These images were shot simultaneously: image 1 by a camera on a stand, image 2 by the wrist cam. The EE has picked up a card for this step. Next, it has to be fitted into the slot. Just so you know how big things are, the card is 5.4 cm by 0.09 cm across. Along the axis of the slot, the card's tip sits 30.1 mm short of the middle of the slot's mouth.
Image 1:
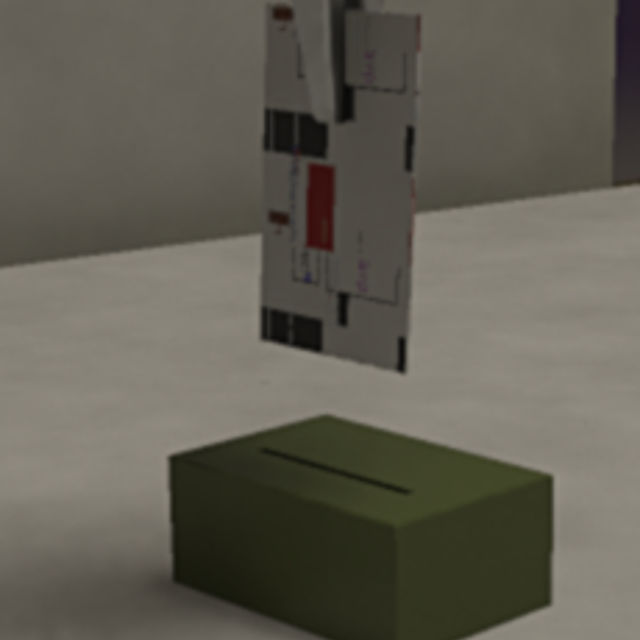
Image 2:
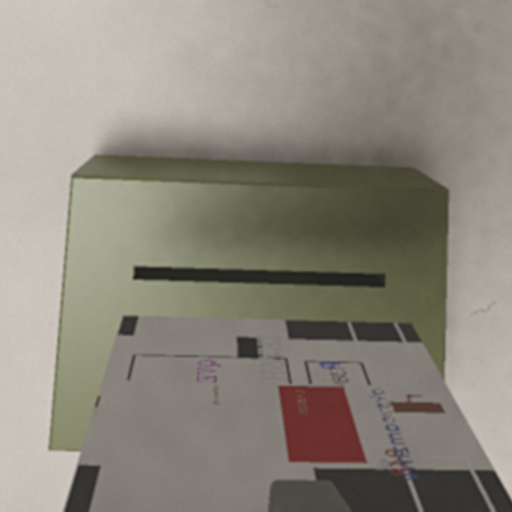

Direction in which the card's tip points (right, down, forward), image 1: [-0.04, 0.97, 0.25]
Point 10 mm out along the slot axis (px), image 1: [332, 433]
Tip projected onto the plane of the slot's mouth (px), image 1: [333, 470]
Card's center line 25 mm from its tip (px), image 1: [334, 258]
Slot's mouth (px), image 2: [260, 276]
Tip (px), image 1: [331, 356]
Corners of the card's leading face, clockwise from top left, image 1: [263, 341], [265, 340], [404, 373], [401, 374]
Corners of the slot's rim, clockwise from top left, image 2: [133, 265], [385, 273], [385, 287], [132, 280]
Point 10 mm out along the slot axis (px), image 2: [263, 289]
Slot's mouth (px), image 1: [333, 470]
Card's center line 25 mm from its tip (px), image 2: [277, 383]
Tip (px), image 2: [268, 321]
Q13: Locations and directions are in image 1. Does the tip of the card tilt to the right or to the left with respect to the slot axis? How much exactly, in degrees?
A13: 2.7 degrees left
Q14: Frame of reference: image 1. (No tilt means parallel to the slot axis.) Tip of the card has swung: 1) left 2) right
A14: 1
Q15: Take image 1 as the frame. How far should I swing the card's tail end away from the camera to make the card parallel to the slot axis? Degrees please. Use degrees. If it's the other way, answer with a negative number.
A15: -2.6
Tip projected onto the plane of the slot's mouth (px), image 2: [260, 277]
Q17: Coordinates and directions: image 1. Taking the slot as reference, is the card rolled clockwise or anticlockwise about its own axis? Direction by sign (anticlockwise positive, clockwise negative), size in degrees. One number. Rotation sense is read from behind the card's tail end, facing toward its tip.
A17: 0.0
